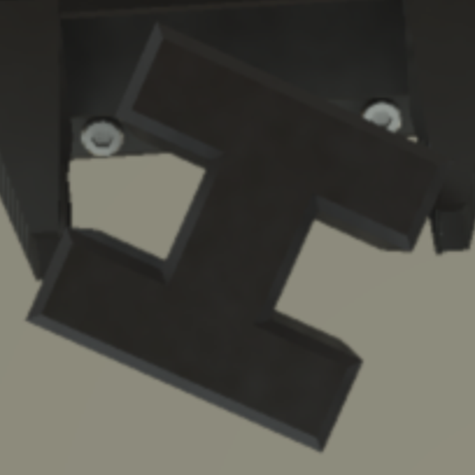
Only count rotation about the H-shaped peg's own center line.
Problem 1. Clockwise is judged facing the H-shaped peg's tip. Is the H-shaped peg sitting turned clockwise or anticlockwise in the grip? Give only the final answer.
clockwise

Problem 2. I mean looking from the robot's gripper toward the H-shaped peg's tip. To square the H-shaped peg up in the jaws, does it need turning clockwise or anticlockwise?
clockwise
